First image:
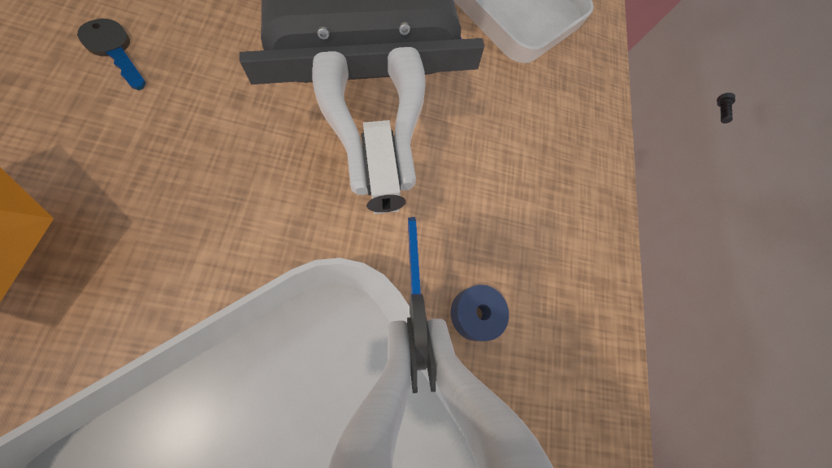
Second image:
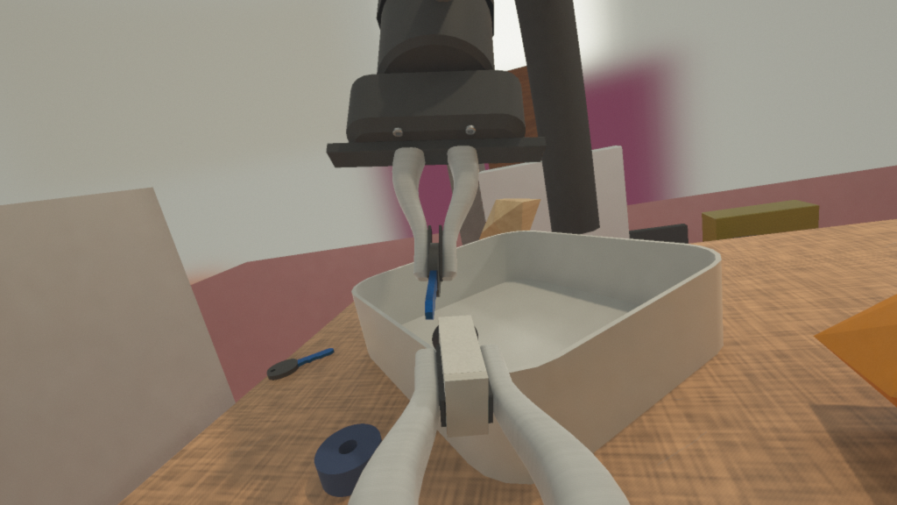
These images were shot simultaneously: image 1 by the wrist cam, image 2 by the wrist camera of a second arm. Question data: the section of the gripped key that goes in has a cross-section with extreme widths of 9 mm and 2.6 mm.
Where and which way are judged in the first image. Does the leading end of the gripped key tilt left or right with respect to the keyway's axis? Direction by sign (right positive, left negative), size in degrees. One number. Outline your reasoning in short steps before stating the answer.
Leading end at (411, 218)
50 mm back along its center line: (419, 367)
If it were straight, that would be at (434, 365)
The difference has a component of 15.2 px left
At about 3.26 px/mm, that's 15.2 / 3.26 = 4.7 mm
Its back end leans asin(4.7 / 50) = 5° that way, so its leading end points right
Answer: +5
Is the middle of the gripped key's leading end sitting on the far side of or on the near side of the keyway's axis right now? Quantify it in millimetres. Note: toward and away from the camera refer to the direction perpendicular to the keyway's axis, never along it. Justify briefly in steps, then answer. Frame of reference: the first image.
The first image: leading end at (411, 218), keyway at (386, 204)
The second image: leading end at (428, 315), keyway at (455, 338)
Let g be the gap along the axis, d the offset away from the first image's camera, and s the offset to the right in the first image
s ≈ 8.3 mm
In the first image it looks 6.4 mm out along the axis: 0.9 g + 0.44 d - 0.02 s = 6.4
In the second image it looks 8.9 mm out along the axis: 0.52 g - 0.83 d + 0.17 s = 8.9
Solving: g = 9.0 mm, d = -3.4 mm
Answer: near side, 3.4 mm
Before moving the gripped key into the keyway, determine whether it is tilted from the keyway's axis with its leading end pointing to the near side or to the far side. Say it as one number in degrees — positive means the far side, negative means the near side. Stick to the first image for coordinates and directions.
+3
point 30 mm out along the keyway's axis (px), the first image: (396, 281)
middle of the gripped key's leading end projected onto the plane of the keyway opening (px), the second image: (429, 329)
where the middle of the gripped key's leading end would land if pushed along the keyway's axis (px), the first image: (407, 196)
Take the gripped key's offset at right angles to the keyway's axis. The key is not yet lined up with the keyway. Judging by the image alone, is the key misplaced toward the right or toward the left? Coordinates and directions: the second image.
Toward the left
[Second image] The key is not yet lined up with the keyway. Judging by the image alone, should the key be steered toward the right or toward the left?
Toward the right
